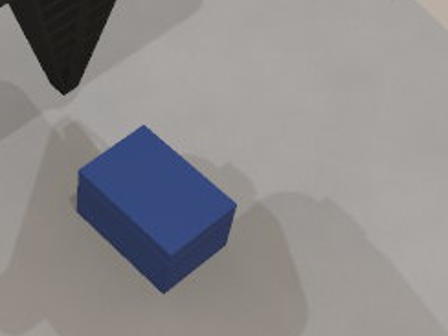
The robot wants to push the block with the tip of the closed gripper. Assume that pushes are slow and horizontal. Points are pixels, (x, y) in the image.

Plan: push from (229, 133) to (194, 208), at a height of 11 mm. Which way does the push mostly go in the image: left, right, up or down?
down

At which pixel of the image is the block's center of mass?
(153, 208)

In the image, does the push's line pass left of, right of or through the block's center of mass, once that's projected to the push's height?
Right of it

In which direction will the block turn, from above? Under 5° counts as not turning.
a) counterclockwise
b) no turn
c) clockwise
c
